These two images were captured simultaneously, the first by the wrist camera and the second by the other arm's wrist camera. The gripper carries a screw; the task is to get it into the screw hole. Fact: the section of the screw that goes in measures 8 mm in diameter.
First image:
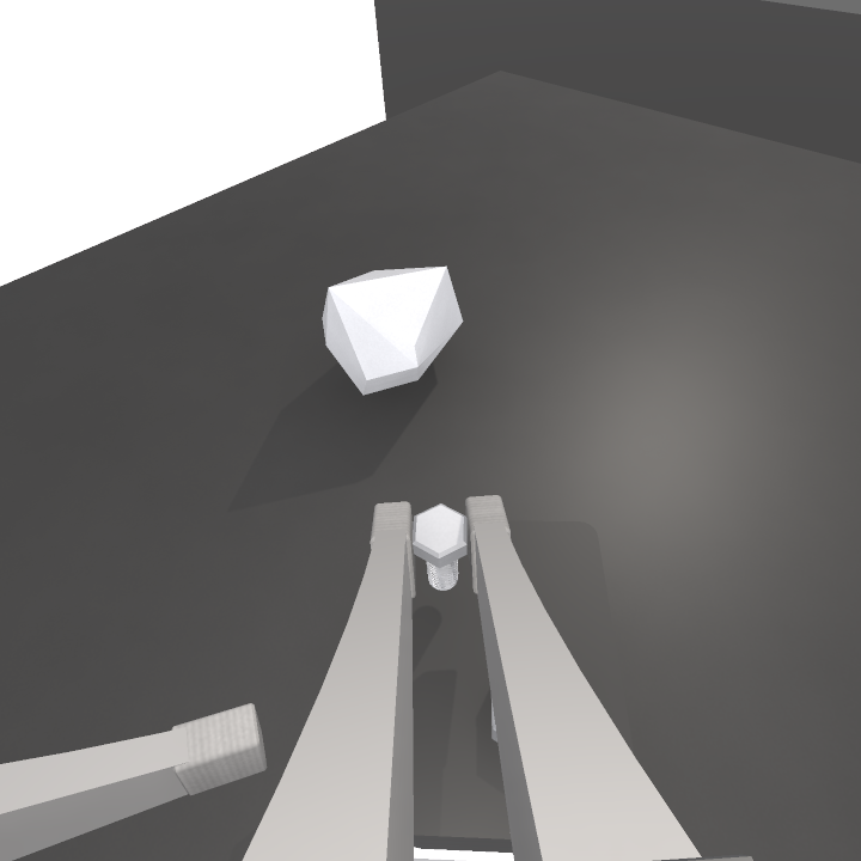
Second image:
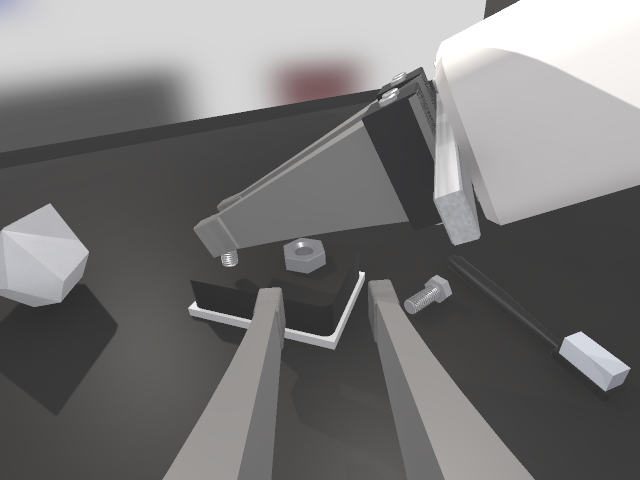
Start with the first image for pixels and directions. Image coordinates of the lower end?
(443, 577)
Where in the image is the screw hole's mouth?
(538, 702)
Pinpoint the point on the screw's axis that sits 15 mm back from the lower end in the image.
(441, 550)
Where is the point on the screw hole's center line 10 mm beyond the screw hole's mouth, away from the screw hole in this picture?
(542, 686)
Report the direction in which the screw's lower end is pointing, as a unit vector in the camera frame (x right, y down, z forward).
[0.05, 0.63, 0.78]
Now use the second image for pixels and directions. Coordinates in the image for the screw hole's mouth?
(303, 248)
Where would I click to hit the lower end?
(230, 262)
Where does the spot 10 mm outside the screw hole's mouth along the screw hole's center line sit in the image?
(302, 232)
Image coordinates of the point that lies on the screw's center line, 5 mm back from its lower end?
(229, 254)
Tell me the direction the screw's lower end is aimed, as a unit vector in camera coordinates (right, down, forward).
[0.00, 0.85, 0.53]
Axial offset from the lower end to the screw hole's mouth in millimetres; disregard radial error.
0 mm
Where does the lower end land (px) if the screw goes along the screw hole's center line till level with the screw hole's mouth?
(230, 263)
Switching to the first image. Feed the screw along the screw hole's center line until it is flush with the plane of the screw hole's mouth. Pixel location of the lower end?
(443, 577)
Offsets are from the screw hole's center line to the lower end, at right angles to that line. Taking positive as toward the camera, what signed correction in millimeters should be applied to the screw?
+29 mm
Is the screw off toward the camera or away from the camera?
away from the camera
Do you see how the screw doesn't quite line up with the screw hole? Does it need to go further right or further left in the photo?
It needs to go further right.
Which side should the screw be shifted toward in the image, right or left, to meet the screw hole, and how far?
Right, 24 mm
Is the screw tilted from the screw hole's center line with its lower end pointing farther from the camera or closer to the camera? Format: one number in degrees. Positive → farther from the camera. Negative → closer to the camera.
3
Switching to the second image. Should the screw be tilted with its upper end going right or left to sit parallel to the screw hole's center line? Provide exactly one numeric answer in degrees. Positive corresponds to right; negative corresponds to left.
-3
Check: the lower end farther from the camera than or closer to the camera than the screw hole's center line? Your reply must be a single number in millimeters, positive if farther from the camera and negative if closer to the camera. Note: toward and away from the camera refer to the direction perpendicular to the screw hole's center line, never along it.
-3
